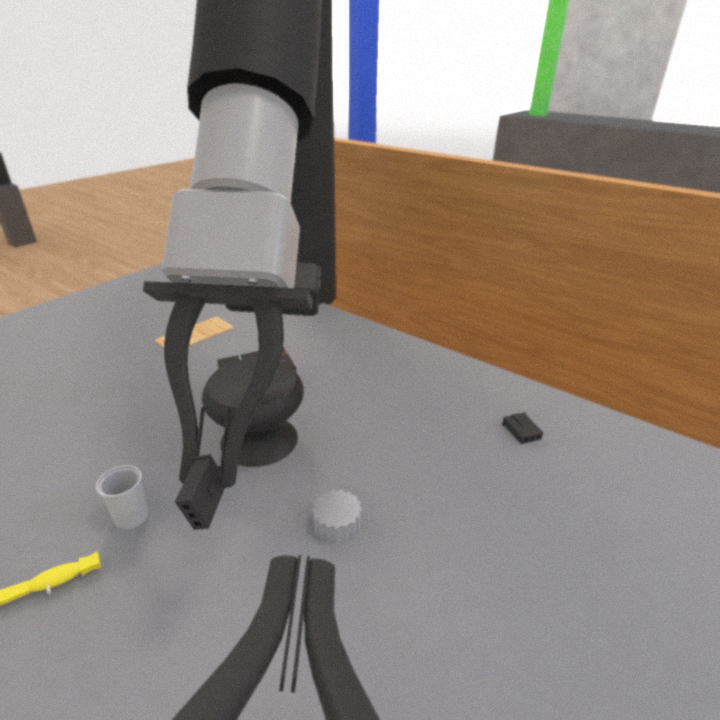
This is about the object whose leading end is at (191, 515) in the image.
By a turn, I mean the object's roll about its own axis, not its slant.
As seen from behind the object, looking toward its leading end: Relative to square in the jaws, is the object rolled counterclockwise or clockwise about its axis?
clockwise
